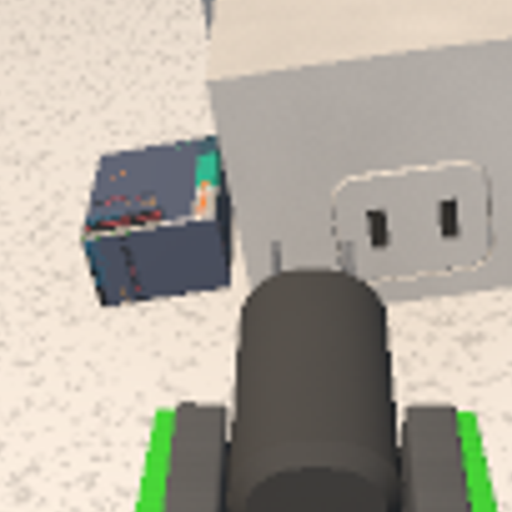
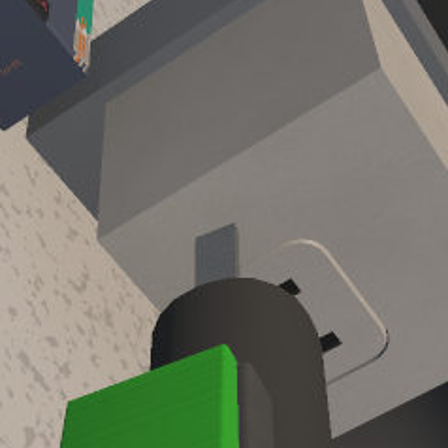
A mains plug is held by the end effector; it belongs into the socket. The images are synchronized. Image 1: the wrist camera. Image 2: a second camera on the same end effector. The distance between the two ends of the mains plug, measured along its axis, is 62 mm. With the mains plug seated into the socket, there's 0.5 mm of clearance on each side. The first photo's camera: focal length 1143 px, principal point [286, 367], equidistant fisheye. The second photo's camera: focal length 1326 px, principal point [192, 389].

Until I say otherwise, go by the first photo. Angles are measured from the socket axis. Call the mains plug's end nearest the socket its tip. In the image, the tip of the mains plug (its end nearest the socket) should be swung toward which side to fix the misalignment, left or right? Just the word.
left
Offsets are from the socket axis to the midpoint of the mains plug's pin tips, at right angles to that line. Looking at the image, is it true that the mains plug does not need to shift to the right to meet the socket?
No
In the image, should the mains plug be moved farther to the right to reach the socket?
Yes
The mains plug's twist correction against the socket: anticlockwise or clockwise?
The twist correction is anticlockwise.
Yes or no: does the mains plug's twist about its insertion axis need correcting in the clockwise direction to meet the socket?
No
